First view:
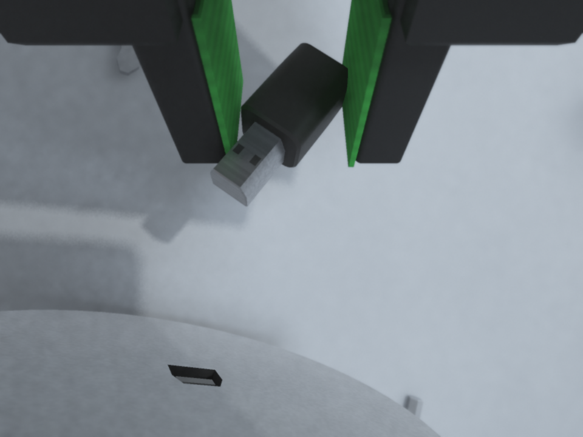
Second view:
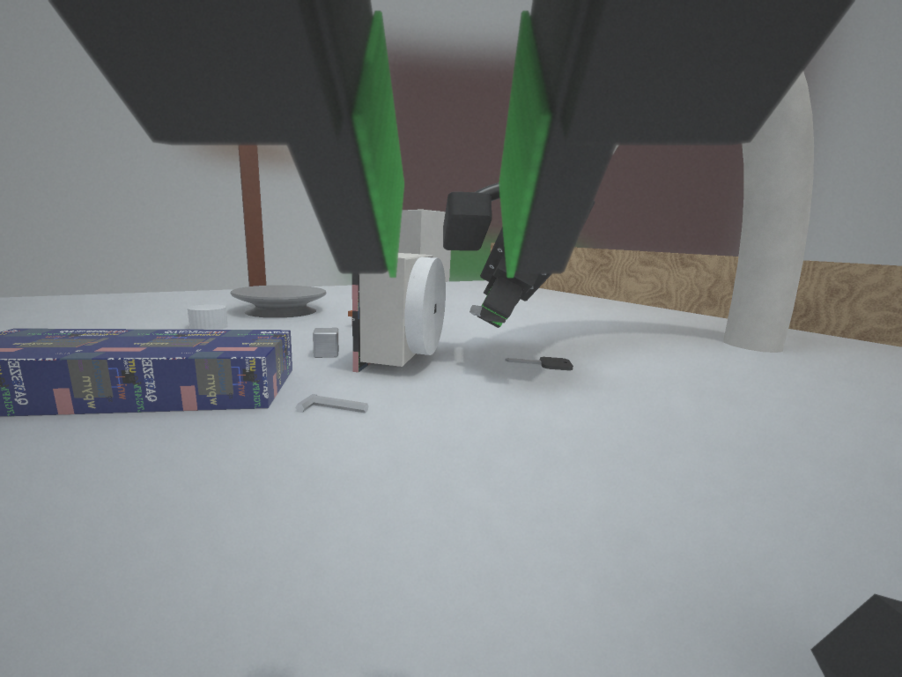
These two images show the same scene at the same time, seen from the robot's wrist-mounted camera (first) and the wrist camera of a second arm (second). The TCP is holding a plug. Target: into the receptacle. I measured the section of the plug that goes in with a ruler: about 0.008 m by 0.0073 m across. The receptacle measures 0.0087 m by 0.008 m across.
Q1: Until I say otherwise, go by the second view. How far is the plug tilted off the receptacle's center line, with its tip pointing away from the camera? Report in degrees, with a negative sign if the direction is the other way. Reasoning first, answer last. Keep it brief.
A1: If it were straight, the plug would be seen about 82° from end-on
It's seen about 60° from end-on
Its tail end leans 82 - 60 = 22° closer to the camera, so its tip points farther from the camera
So: 22
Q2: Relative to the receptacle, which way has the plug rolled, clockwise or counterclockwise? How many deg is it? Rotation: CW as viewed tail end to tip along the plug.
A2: Clockwise, 27°
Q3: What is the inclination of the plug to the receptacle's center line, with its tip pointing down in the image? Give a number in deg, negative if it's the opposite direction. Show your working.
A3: Tip at (472, 309)
20 mm back along its center line: (492, 313)
If it were straight, that would be at (495, 311)
The difference has a component of 1.5 px down in the image
At about 1.18 px/mm, that's 1.5 / 1.18 = 1.3 mm
Its tail end leans asin(1.3 / 20) = 4° that way, so its tip points up in the image
So: -4
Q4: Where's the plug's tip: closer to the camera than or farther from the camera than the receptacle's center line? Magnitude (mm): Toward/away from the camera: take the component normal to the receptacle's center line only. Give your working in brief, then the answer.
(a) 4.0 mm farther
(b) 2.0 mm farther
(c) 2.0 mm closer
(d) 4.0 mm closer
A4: The second view: tip at (472, 309), receptacle at (435, 308)
The first view: tip at (227, 187), receptacle at (196, 375)
Let g be the gap along the axis, d the offset away from the second view's camera, and s the offset downward in the second view
s ≈ -1.7 mm
In the second view it looks 32.2 mm out along the axis: 0.97 g + 0.23 d = 32.2
In the first view it looks -3.7 mm across the axis (right is positive): -0.99 d - 0.13 s = -3.7
Solving: g = 32.3 mm, d = 4.0 mm
So: a
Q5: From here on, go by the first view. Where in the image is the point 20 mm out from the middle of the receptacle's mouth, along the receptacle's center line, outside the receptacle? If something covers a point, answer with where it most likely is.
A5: (229, 260)
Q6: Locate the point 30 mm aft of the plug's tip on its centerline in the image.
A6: (320, 78)
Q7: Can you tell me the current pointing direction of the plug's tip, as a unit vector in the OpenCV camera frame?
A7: [-0.57, 0.76, -0.31]
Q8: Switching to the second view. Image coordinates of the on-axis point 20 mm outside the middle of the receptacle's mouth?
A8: (457, 310)
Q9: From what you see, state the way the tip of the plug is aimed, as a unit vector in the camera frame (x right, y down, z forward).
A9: [-0.82, -0.17, 0.54]
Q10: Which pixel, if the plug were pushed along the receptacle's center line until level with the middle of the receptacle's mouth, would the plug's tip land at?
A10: (436, 306)
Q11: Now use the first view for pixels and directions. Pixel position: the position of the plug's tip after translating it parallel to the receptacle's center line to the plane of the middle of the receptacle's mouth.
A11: (172, 375)
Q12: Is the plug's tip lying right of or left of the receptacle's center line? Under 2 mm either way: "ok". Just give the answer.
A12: Left
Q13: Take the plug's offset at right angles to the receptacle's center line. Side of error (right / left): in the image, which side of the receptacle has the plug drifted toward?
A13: Left
